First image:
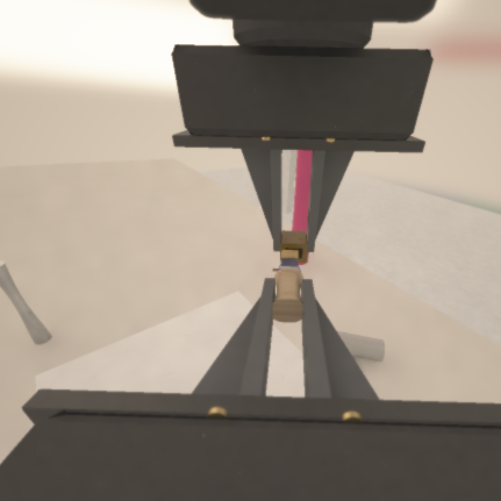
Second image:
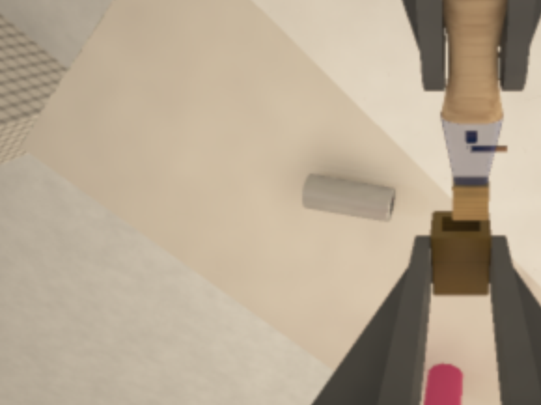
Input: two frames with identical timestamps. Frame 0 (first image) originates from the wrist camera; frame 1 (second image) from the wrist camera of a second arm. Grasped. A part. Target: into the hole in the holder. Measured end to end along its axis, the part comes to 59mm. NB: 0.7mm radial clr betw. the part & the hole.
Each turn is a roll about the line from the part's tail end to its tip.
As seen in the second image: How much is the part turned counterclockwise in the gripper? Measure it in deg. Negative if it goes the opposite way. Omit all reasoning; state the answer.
0
